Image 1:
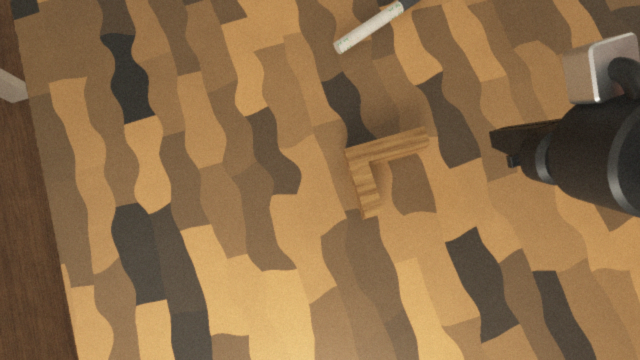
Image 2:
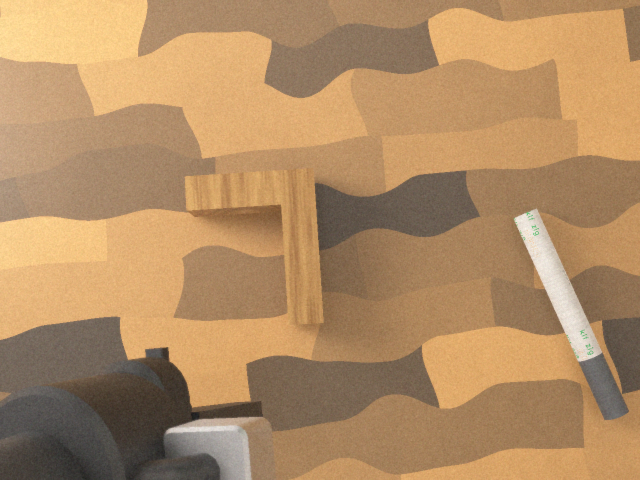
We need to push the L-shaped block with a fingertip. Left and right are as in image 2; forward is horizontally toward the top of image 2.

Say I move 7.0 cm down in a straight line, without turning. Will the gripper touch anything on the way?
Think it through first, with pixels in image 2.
Path of the gripper's tip: (250, 417) to (259, 403)
Height above the table: 7.9 cm to 1.0 cm
Nothing is in the way.
Answer: No.
